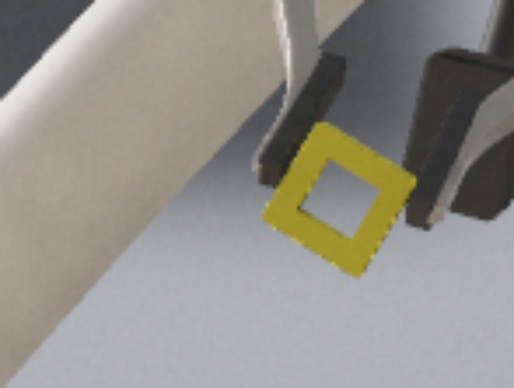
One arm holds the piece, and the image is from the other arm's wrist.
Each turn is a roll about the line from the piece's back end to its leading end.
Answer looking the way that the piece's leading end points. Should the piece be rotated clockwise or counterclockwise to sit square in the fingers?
Clockwise
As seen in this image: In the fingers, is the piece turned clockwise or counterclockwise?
Clockwise
